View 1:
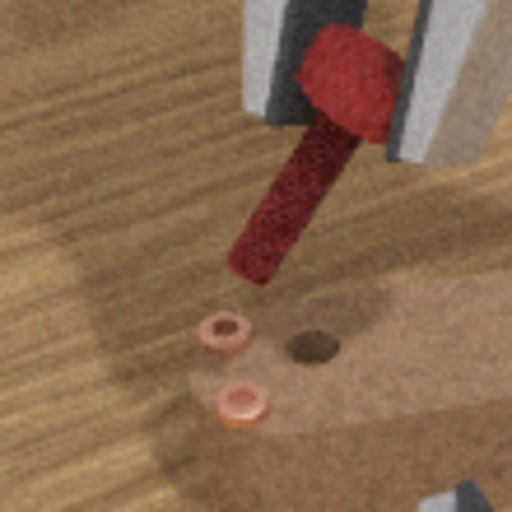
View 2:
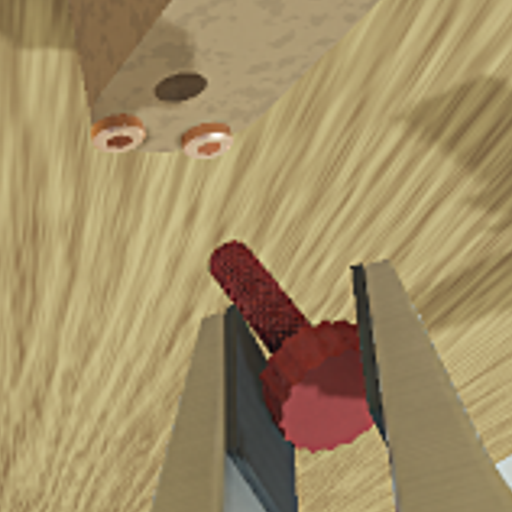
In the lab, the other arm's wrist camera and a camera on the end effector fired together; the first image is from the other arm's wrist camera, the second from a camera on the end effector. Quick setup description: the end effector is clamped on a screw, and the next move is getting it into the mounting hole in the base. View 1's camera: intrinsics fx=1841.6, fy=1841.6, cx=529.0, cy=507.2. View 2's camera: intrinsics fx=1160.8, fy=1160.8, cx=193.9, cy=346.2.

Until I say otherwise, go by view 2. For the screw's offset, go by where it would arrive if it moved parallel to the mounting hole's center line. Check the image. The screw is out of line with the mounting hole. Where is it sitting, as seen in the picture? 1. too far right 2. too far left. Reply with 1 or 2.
1
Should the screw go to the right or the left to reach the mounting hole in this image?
The left
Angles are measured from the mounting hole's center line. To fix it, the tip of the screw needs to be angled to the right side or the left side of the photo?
It needs to be angled to the right side.
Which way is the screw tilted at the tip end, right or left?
Left
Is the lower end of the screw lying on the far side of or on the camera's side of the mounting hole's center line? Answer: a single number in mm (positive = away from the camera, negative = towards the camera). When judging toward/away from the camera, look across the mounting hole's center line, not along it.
10.4
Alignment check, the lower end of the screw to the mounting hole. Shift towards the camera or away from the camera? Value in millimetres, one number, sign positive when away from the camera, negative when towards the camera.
-10.4
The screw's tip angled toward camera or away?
away
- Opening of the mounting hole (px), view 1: [312, 347]
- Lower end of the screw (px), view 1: [247, 270]
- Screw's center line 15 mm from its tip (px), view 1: [312, 169]
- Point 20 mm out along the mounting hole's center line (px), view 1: [303, 220]
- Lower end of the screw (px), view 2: [228, 259]
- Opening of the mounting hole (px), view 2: [180, 87]
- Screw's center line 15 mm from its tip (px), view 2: [281, 326]
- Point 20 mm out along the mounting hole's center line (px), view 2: [212, 235]
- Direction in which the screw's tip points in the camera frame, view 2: [-0.39, -0.58, 0.72]
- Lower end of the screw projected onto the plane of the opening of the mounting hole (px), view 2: [199, 124]
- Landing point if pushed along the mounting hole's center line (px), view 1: [260, 393]
